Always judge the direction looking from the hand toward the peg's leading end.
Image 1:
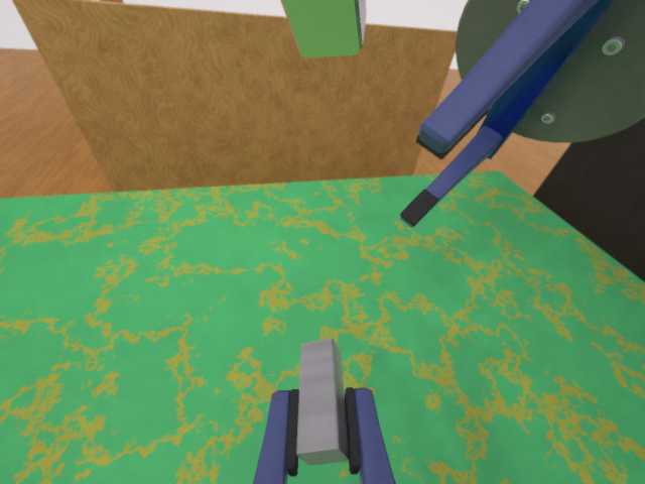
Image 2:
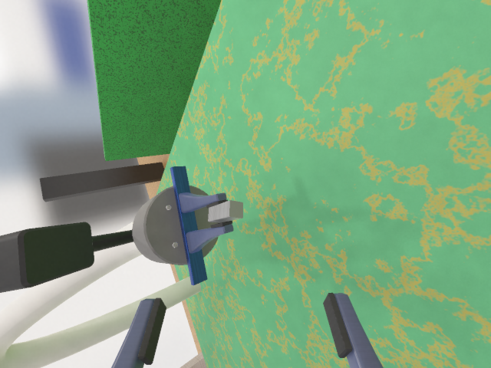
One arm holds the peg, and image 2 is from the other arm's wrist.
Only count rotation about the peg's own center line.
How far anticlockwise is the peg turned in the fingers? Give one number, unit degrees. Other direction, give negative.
17
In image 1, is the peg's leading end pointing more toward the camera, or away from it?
Away
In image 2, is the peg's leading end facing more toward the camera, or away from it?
Toward
